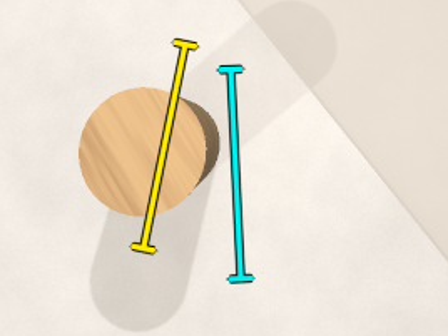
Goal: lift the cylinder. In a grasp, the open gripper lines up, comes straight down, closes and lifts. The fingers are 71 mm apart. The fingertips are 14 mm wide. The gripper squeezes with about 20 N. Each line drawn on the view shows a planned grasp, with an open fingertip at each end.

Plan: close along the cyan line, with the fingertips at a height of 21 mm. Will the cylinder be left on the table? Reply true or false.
true
